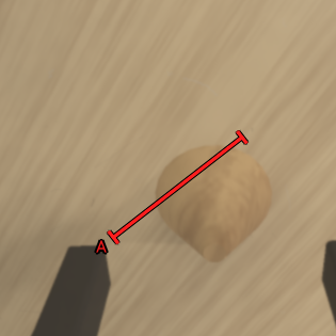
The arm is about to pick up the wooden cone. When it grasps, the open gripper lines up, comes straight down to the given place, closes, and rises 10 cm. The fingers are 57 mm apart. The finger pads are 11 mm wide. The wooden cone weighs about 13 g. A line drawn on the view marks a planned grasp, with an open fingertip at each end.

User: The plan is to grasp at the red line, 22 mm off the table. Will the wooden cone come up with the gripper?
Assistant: No.
